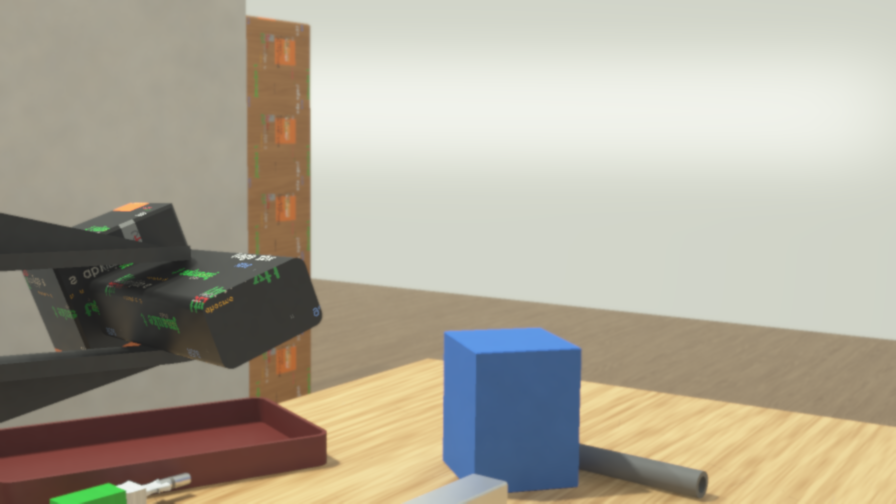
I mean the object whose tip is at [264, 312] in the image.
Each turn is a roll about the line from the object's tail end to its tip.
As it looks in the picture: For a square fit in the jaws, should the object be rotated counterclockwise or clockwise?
clockwise
